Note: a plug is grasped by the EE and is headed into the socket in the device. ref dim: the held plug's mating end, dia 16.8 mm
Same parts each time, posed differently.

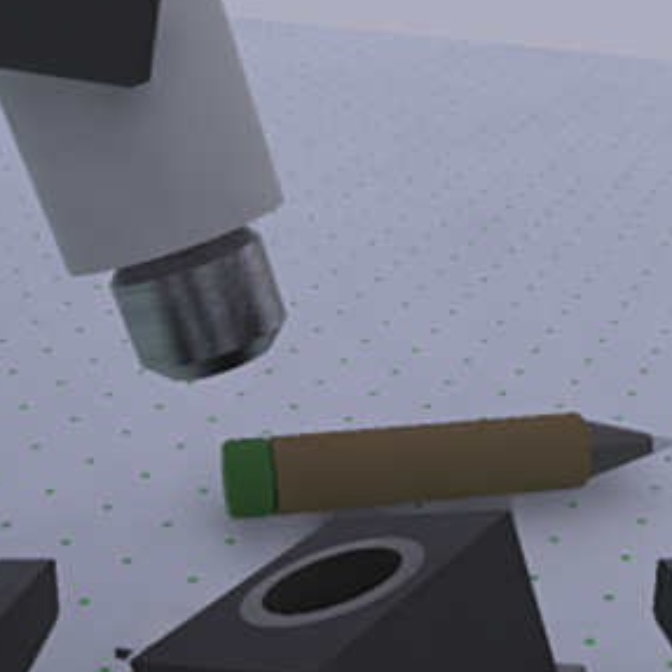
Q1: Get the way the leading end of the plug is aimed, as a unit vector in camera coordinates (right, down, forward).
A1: [0.29, 0.87, 0.41]

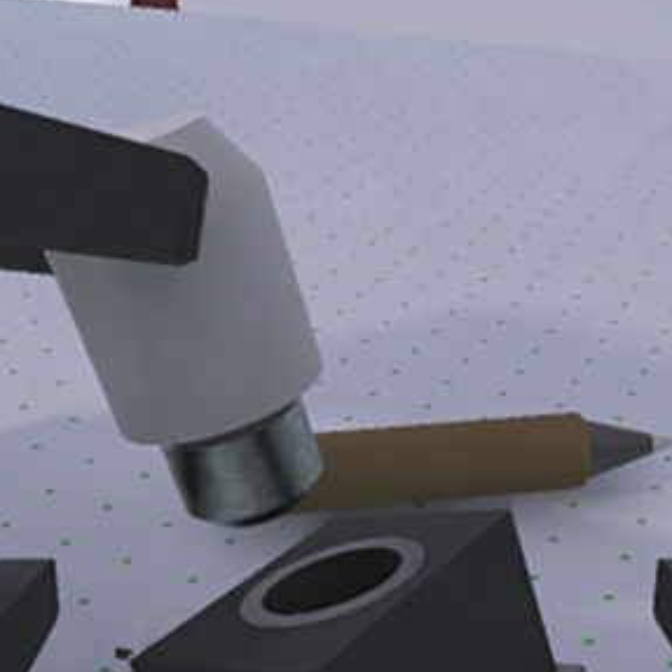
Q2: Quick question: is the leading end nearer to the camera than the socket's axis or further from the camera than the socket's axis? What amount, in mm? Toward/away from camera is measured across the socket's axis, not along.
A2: 3.3 mm further
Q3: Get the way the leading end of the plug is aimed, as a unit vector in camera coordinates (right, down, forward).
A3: [0.28, 0.84, 0.47]

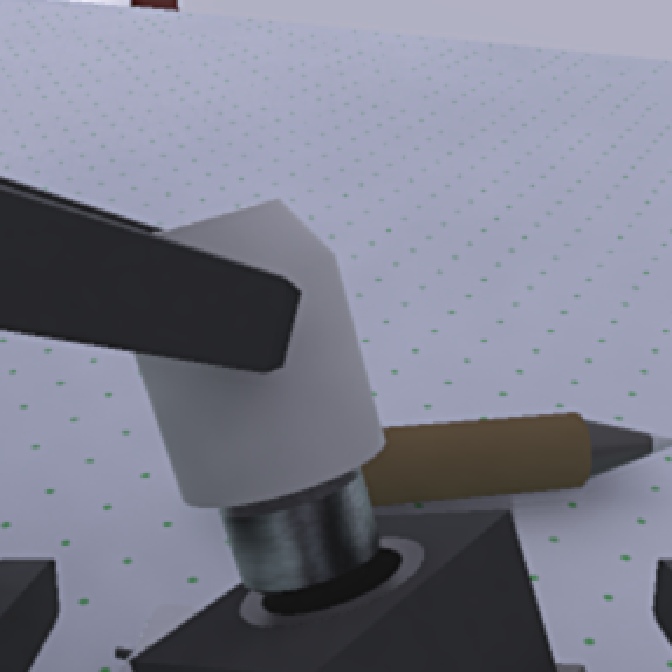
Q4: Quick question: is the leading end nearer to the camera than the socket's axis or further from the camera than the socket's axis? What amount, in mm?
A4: 0.0 mm
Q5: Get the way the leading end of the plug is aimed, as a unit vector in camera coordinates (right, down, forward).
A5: [0.26, 0.91, 0.31]

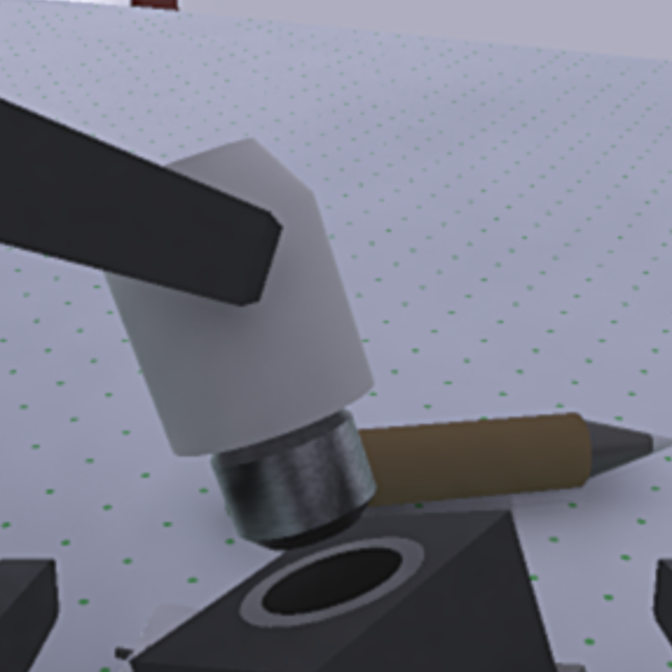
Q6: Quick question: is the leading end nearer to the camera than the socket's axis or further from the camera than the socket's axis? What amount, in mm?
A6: 0.1 mm further
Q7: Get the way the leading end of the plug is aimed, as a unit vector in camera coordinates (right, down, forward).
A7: [0.31, 0.90, 0.30]

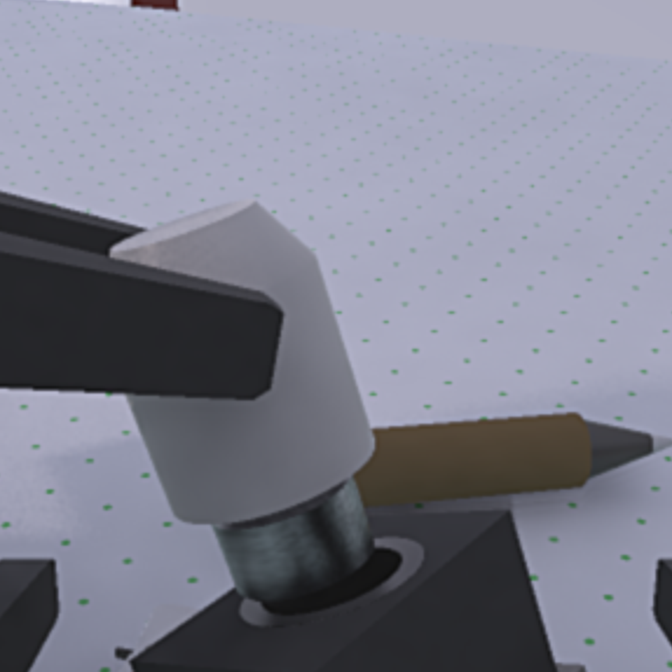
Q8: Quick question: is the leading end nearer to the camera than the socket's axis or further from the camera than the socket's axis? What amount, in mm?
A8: 1.0 mm nearer
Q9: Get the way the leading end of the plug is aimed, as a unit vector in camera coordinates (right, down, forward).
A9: [0.30, 0.87, 0.39]

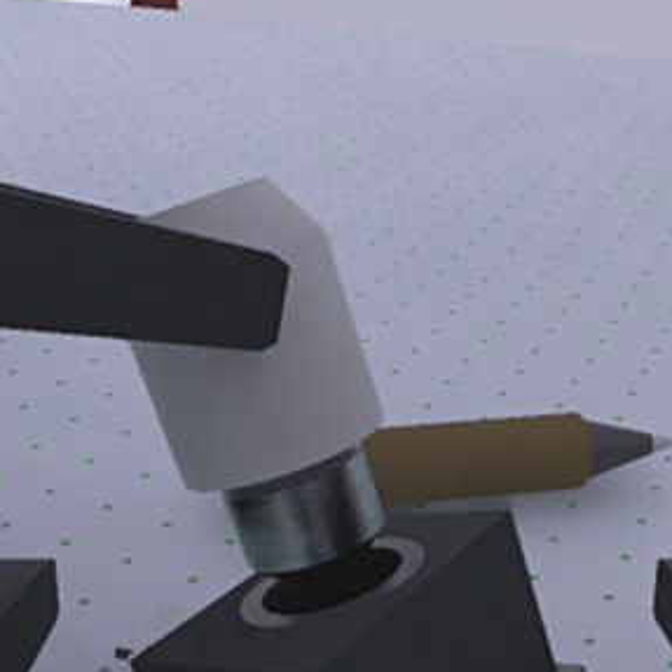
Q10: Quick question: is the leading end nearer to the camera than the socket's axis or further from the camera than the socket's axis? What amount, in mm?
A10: 0.0 mm
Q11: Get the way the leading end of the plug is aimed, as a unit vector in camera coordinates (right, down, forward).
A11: [0.31, 0.90, 0.32]

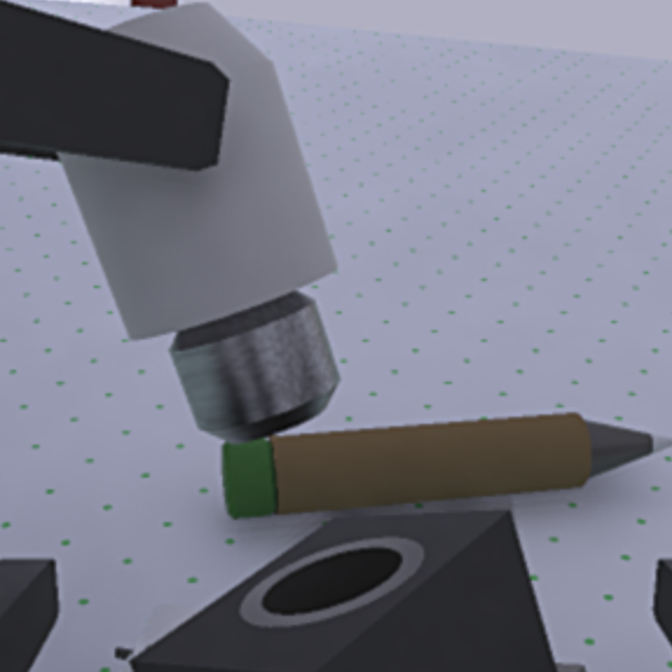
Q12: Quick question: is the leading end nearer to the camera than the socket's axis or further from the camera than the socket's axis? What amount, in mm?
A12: 0.0 mm
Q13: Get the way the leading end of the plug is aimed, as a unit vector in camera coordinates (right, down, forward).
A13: [0.31, 0.90, 0.31]

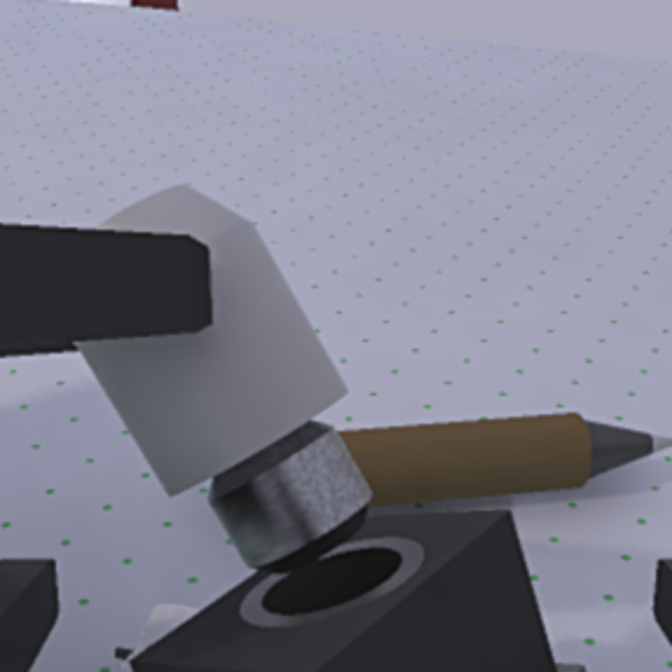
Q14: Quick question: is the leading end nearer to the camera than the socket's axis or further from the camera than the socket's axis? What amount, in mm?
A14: 0.0 mm
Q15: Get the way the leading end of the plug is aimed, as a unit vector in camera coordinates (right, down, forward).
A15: [0.50, 0.85, 0.17]
